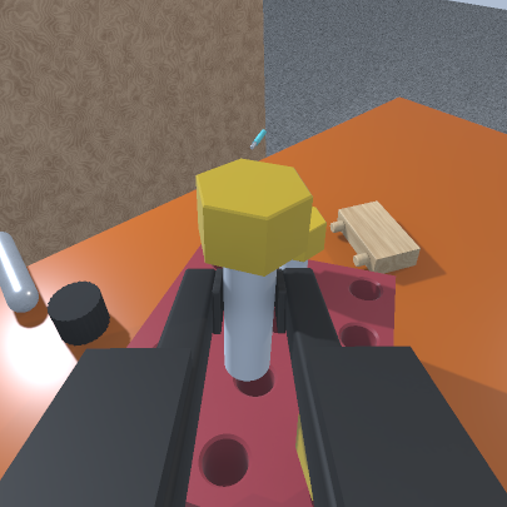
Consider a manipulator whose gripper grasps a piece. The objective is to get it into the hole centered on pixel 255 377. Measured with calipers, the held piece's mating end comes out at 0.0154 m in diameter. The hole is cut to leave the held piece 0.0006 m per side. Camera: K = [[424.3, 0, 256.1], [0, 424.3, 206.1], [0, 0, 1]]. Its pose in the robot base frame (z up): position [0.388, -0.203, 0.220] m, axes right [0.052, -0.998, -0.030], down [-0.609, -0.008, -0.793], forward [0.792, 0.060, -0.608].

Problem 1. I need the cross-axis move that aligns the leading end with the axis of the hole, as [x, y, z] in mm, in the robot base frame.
[19.6, -1.8, -2.5]

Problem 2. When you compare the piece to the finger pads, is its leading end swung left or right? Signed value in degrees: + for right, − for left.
-1.4

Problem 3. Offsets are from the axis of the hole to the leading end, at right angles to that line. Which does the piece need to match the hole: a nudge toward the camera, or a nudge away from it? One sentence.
It needs a nudge away from the camera.

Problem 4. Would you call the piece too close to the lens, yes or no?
Yes

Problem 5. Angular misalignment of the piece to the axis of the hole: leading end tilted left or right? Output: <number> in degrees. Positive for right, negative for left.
-1.4

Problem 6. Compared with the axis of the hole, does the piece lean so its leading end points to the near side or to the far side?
far side

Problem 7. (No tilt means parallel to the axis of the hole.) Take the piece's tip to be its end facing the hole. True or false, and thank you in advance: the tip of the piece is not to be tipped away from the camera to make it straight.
True

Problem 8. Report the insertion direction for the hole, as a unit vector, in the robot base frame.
[-0.12, 0.03, -0.99]
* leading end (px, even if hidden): [247, 362]
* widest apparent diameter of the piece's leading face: 39 px
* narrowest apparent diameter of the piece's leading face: 33 px
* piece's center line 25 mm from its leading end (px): [248, 310]
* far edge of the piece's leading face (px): [247, 346]
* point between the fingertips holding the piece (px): [249, 287]
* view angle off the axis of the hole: 37.6°
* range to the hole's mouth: 19.2 cm
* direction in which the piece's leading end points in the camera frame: [-0.03, 0.84, 0.54]
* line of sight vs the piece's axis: 37.3°
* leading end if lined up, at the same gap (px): [255, 320]
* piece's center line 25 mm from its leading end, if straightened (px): [246, 308]
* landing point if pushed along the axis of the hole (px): [247, 421]
